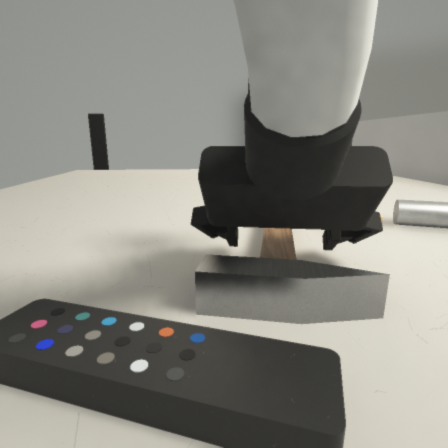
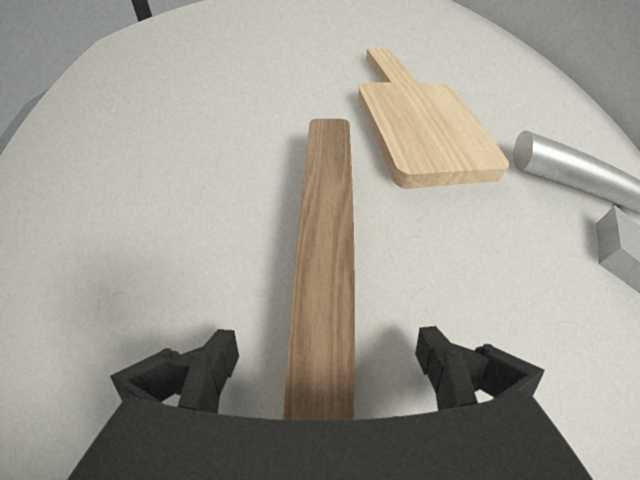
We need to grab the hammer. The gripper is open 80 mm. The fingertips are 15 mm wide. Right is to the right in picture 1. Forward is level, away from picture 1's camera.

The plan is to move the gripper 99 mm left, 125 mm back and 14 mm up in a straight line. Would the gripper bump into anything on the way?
Yes.
